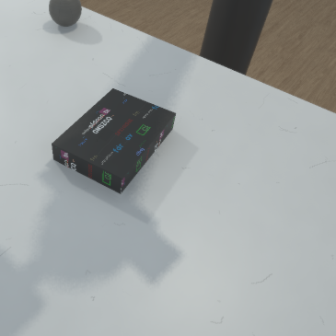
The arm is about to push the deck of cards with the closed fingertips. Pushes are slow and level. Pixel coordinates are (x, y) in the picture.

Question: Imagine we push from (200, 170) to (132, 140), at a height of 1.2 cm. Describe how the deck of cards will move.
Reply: It slides along with almost no turn.
